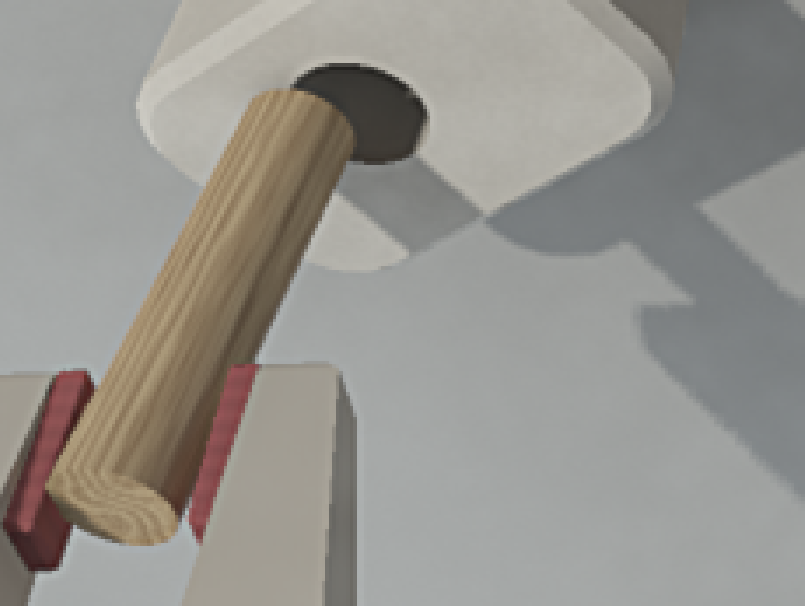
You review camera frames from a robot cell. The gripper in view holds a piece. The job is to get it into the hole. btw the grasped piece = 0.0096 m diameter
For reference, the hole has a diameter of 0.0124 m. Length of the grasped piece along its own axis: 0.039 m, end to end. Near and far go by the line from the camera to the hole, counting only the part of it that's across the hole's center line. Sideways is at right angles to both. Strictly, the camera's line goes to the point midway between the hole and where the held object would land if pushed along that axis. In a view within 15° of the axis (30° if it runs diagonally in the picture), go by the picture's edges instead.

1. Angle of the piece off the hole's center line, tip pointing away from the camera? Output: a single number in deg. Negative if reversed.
-2
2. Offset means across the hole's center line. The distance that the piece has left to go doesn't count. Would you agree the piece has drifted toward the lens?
No
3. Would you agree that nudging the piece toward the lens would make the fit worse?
No
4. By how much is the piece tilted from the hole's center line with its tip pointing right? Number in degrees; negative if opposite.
5
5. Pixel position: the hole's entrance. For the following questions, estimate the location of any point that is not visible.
(359, 114)
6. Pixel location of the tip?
(300, 128)
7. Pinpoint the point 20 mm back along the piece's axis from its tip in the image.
(211, 308)
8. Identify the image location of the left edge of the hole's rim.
(289, 91)
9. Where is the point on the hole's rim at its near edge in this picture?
(376, 67)
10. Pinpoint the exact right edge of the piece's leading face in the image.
(353, 149)
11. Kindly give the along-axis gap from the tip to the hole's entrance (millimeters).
1.7
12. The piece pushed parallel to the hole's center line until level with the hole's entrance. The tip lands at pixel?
(305, 114)
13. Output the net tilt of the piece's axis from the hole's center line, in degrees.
5
